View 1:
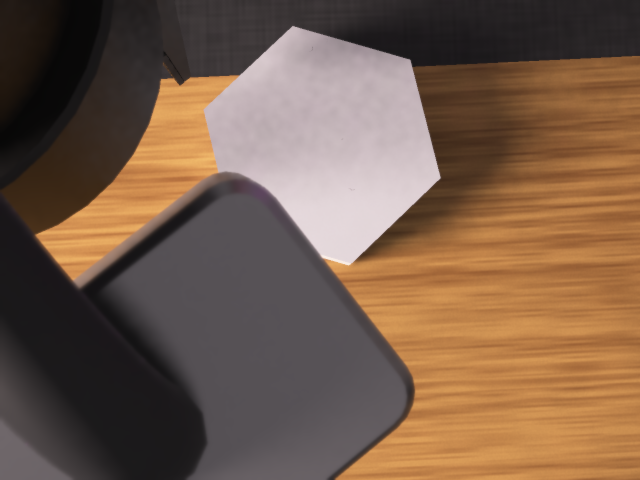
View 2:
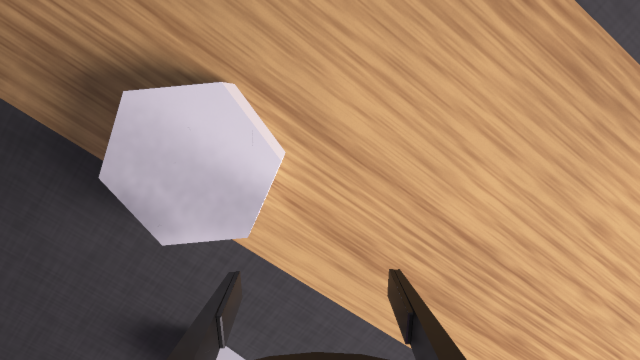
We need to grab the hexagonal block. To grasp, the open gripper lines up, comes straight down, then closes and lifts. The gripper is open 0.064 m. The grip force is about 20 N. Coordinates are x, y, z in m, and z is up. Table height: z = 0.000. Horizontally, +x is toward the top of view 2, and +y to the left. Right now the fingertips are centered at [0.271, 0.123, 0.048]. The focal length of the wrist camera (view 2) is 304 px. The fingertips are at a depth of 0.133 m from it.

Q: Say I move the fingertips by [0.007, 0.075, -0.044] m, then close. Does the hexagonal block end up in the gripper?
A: No
